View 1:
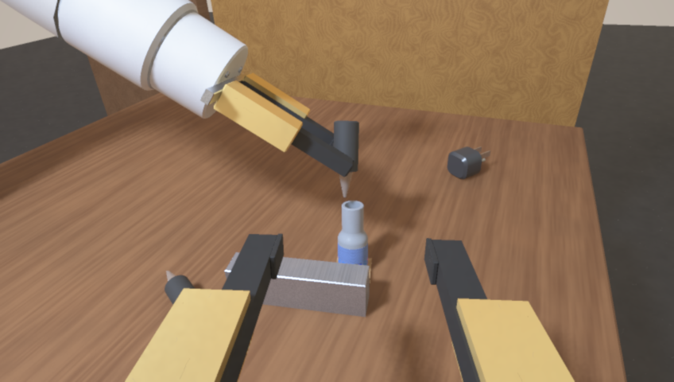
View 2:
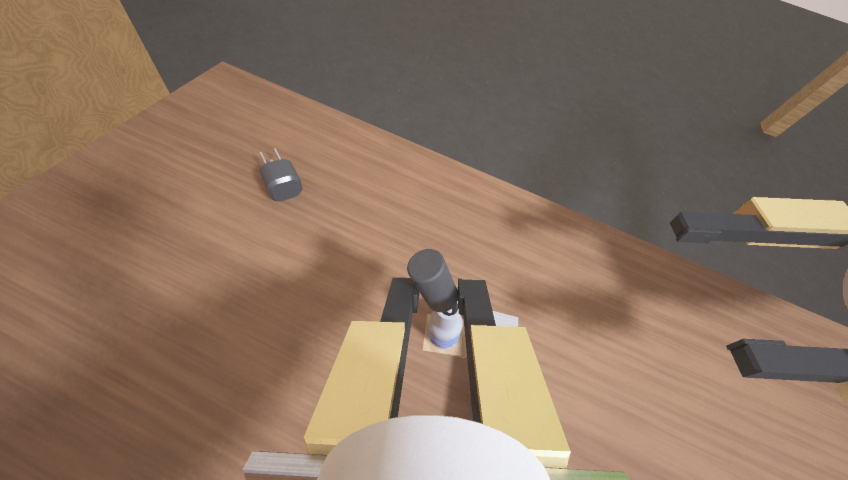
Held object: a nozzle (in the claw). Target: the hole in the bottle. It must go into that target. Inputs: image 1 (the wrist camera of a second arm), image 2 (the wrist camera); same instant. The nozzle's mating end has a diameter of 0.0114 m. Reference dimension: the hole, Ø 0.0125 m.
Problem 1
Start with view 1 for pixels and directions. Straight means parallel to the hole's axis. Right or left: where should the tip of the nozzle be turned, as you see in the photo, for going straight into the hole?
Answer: right

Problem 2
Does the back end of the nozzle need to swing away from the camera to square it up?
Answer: No

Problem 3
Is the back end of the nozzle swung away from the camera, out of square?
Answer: Yes
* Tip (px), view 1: (345, 197)
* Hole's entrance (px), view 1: (352, 205)
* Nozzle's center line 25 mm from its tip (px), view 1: (345, 164)
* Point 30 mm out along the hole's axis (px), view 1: (352, 168)
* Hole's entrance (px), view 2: (448, 306)
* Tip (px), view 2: (449, 311)
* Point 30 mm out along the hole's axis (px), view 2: (452, 286)
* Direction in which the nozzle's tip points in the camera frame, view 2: [0.27, 0.56, 0.78]
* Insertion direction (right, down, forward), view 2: [-0.01, 0.55, 0.83]
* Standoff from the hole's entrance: 6.9 mm
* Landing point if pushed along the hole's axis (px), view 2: (449, 315)
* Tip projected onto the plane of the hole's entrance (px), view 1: (345, 205)

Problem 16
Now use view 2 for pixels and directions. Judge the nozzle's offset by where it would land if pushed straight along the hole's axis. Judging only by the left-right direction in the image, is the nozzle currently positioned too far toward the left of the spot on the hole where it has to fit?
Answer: No

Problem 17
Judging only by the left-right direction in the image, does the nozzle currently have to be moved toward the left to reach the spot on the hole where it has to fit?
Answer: Yes
